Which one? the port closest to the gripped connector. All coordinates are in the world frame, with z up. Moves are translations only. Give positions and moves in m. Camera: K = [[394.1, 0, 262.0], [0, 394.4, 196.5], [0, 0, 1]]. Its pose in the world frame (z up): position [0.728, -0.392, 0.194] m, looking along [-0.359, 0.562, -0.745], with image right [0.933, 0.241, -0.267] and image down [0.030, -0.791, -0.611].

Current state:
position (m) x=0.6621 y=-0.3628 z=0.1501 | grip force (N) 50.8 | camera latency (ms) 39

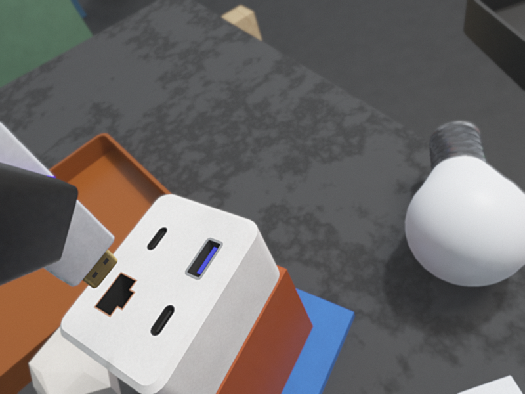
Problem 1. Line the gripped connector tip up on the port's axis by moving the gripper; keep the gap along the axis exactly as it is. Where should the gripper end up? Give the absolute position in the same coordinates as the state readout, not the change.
x=0.6624 y=-0.3627 z=0.1501
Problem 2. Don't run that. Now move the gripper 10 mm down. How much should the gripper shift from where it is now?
x=0.0000 y=0.0000 z=-0.0100
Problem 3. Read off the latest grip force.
50.8 N
